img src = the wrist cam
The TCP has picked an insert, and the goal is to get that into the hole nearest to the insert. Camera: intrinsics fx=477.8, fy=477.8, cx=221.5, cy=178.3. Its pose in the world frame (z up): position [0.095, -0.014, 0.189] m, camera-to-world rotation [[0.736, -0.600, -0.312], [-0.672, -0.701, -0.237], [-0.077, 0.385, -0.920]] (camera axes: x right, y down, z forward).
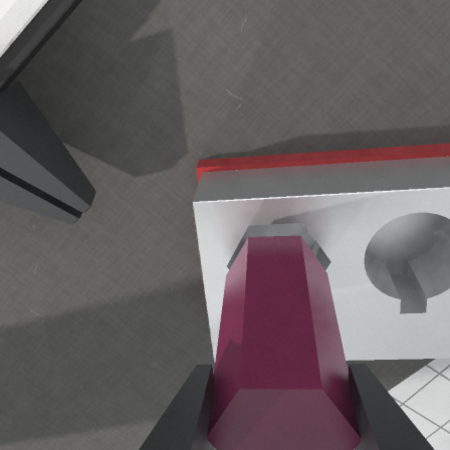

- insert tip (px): (276, 274)
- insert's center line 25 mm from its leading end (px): (278, 321)
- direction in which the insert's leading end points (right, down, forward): [0.08, -0.40, 0.91]
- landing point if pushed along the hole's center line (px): (275, 262)
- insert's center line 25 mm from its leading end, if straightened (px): (278, 320)

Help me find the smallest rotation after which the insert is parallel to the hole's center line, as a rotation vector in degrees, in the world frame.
[0, 1, 0]

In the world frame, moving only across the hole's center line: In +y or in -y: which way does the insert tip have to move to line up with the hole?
-y

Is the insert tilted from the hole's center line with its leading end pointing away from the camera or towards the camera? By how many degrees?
0.8 degrees towards

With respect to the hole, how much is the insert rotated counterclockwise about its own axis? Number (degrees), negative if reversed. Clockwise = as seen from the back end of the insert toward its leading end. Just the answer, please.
-1.0

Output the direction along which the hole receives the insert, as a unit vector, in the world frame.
[0.00, 0.00, -1.00]

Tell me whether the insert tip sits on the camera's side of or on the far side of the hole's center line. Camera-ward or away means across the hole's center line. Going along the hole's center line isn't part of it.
camera's side

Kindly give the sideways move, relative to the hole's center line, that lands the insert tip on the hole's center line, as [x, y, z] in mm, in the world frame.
[0.3, -1.3, 0.0]
